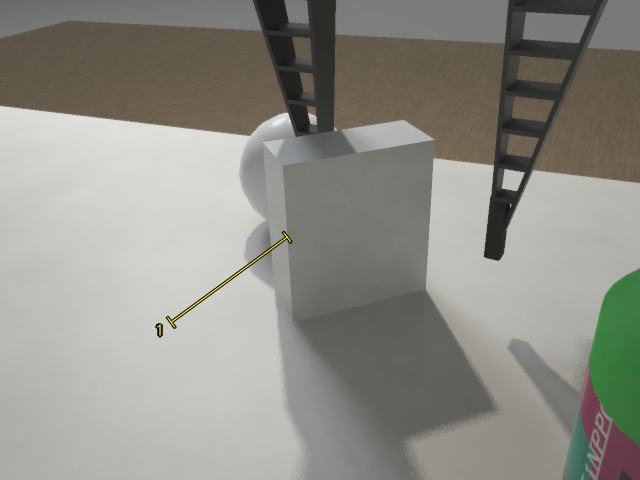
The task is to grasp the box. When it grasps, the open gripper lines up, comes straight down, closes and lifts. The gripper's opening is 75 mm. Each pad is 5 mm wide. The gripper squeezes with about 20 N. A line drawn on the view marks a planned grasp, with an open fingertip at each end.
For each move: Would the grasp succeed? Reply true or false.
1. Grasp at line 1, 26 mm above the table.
false
